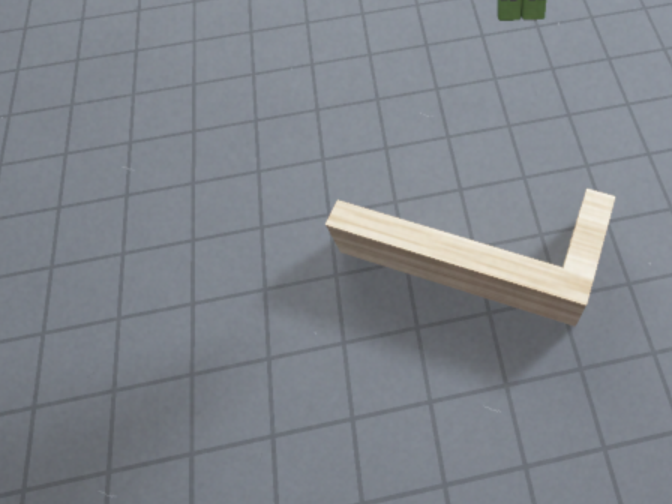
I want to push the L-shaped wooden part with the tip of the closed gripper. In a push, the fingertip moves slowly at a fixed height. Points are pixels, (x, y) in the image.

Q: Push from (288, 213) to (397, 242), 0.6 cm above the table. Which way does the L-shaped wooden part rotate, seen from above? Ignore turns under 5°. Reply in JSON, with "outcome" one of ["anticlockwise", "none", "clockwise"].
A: {"outcome": "none"}

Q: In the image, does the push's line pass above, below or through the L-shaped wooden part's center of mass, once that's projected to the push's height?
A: Through it

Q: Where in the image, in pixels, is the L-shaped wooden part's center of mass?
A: (490, 259)

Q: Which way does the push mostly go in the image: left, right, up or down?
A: right
